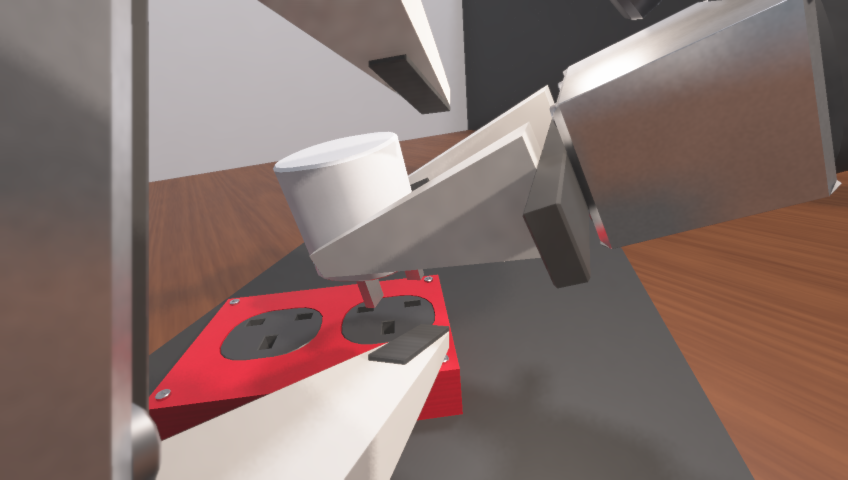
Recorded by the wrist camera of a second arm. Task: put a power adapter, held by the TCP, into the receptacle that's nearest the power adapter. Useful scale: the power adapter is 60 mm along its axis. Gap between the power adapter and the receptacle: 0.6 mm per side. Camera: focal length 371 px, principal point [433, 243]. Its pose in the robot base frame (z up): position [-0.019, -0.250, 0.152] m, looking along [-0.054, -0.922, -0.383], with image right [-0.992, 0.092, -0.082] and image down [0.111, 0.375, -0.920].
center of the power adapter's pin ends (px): [383, 291]
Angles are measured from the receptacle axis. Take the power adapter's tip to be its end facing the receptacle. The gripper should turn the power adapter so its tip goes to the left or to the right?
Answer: So the tip goes to the left.
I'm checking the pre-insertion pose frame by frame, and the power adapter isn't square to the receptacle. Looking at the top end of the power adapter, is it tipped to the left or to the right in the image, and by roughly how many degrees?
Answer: To the left, about 8°
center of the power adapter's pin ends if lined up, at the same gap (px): [383, 283]
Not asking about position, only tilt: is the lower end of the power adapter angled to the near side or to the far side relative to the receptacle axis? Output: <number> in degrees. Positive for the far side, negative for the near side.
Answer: 3
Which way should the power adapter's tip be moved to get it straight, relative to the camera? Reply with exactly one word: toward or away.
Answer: toward
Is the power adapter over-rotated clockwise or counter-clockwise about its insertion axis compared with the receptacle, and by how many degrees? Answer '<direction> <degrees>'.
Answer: clockwise 25
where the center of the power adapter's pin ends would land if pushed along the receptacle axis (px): [388, 325]
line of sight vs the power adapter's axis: 58°
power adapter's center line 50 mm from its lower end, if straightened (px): [365, 170]
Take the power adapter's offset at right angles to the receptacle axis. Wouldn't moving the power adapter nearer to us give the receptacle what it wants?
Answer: No
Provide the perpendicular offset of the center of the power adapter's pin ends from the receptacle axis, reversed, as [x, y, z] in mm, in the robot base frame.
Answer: [0.3, -6.2, 0.0]
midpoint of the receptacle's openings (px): [388, 317]
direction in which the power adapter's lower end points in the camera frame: [0.21, 0.87, 0.45]
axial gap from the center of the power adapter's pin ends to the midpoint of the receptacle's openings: 17 mm
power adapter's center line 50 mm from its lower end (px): [344, 176]
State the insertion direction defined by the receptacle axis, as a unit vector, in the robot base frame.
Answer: [0.00, 0.00, -1.00]
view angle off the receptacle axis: 57°
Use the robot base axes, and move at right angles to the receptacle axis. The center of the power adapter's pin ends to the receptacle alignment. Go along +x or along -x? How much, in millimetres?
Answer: 0 mm
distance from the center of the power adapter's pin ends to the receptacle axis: 6 mm
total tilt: 9°
